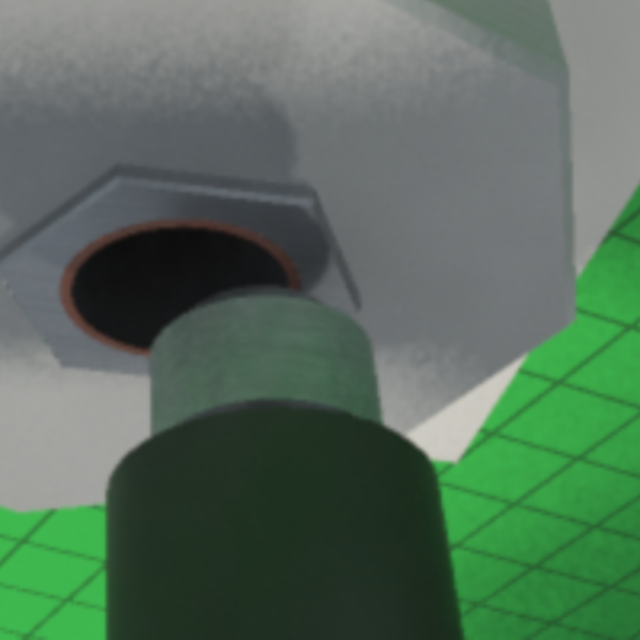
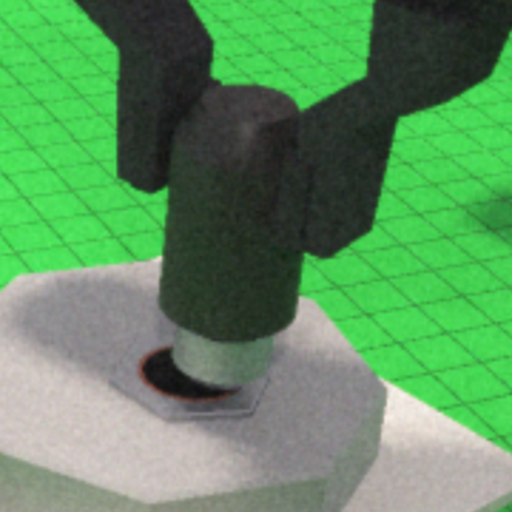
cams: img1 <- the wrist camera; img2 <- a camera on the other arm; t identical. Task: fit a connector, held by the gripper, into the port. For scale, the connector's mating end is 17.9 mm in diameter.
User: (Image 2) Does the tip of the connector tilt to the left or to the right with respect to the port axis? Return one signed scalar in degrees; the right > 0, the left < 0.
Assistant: 0
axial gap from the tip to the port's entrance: 3 mm
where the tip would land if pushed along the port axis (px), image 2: [218, 386]
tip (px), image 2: [219, 370]
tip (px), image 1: [258, 330]
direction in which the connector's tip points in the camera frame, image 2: [-0.04, 0.86, 0.51]
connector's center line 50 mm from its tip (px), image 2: [247, 120]
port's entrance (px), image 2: [191, 372]

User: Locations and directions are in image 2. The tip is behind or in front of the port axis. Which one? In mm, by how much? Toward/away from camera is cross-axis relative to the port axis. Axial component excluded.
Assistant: in front, 4 mm

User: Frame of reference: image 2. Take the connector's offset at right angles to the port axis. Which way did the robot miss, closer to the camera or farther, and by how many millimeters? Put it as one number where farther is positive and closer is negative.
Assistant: -4 mm
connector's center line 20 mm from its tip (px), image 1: [277, 574]
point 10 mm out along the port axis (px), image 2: [196, 326]
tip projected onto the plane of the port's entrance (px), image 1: [255, 294]
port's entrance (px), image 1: [180, 292]
